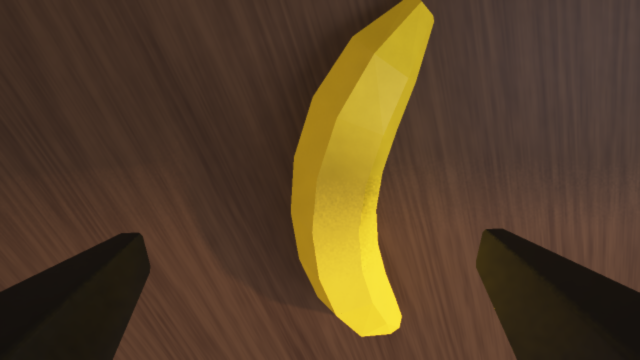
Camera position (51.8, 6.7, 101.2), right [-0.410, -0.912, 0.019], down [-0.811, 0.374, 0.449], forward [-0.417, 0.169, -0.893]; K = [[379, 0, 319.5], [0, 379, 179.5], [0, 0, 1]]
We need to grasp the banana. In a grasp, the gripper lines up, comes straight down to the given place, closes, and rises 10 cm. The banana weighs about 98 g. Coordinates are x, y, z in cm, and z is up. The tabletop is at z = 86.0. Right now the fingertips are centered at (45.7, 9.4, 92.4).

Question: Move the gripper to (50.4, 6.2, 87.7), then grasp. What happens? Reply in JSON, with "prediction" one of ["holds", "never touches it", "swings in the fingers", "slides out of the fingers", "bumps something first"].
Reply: {"prediction": "slides out of the fingers"}

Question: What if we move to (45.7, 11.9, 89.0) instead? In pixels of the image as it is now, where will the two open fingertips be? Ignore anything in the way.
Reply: (126, 218) and (379, 216)

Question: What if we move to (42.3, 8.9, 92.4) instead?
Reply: (223, 324) and (518, 319)

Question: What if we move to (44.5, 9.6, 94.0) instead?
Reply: (143, 325) and (506, 319)
